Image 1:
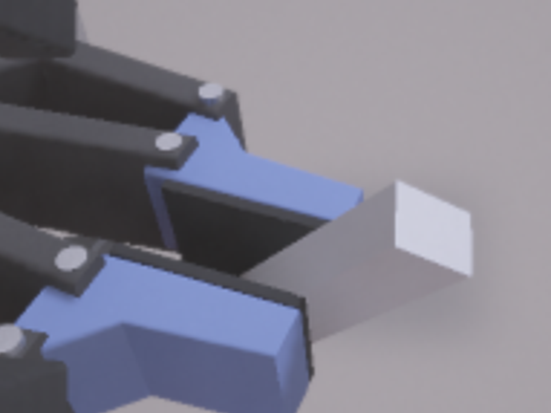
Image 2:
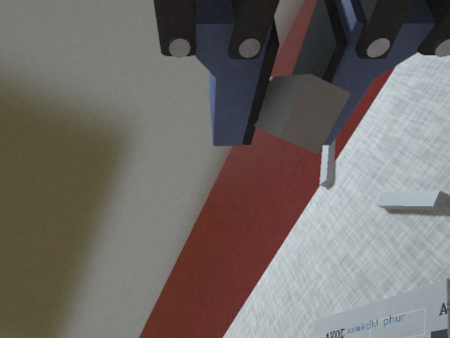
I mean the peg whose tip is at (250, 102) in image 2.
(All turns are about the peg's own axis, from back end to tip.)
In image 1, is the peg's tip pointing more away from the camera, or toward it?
toward
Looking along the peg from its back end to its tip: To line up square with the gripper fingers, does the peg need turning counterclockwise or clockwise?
counterclockwise
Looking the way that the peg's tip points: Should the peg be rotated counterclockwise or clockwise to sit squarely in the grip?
counterclockwise
